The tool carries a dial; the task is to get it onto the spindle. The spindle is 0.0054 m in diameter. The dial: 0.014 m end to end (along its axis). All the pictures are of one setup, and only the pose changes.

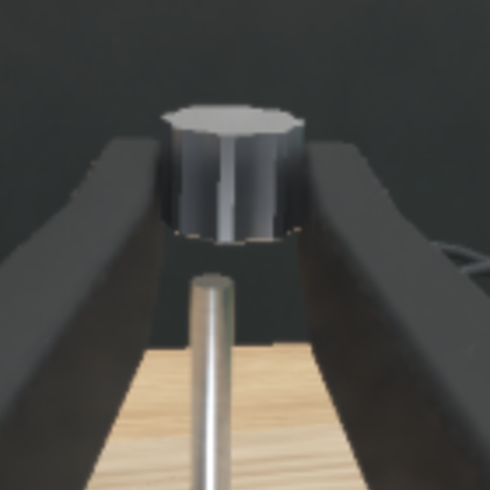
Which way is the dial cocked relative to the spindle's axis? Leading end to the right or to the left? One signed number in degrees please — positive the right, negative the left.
-1
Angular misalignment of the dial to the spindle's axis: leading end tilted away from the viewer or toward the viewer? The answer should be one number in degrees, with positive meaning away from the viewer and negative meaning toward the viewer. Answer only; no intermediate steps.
0
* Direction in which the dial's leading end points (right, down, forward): [-0.02, 0.99, 0.11]
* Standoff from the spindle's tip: 7.2 mm

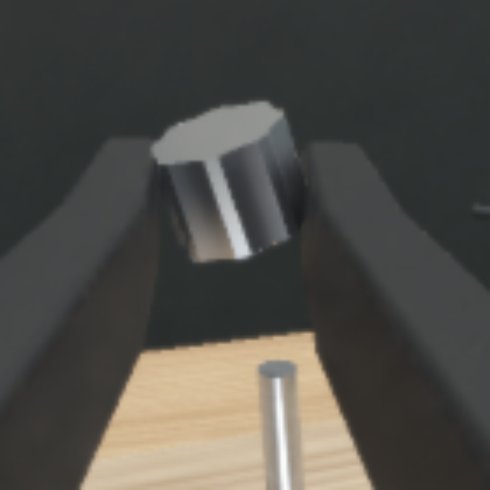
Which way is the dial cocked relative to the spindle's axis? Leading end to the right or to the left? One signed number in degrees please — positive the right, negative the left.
13
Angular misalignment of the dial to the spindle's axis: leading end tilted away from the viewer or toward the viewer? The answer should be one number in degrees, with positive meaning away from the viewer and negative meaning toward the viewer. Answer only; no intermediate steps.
5
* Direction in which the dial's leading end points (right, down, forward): [0.32, 0.92, 0.21]
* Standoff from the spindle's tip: 20.8 mm

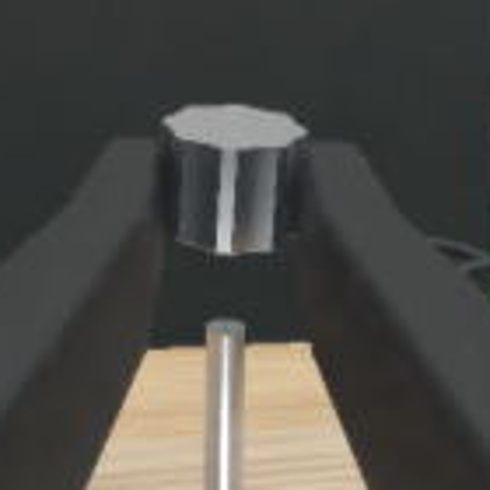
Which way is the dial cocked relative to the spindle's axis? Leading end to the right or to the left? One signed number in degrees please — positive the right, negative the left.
-3
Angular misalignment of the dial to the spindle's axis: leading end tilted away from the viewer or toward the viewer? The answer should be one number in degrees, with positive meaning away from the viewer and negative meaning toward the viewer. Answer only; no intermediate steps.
5
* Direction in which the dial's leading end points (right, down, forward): [-0.05, 0.98, 0.22]
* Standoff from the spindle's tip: 15.6 mm

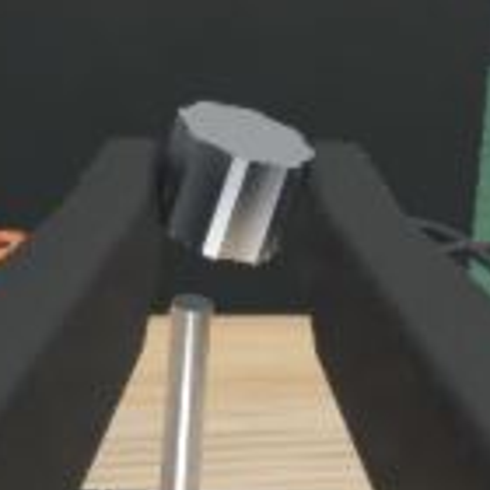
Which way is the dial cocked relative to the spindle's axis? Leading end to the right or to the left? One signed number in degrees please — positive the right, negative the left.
-13
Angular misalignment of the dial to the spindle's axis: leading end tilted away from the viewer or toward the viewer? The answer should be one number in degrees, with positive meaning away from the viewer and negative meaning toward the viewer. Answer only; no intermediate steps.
6
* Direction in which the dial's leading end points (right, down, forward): [-0.28, 0.92, 0.27]
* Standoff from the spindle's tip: 10.0 mm
